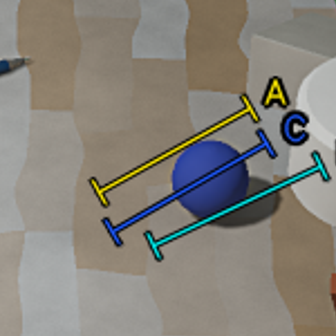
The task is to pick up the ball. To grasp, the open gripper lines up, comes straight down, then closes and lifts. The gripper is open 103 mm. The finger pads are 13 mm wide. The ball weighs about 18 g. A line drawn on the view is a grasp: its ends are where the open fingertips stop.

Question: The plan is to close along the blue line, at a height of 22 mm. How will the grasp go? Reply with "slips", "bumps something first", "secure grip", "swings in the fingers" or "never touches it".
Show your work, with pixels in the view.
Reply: Open fingertips: (112, 231) and (266, 143)
Way in: clear.
The fingers overlap it by 17 mm from their tips.
Width at the pads: 36 mm
Once gripped, the pads press on it about 10° from head-on.
Weight: about 18 g
Center of mass: (210, 179), 1 mm horizontally from the middle of where it's gripped
The pads can hold that.
Answer: secure grip
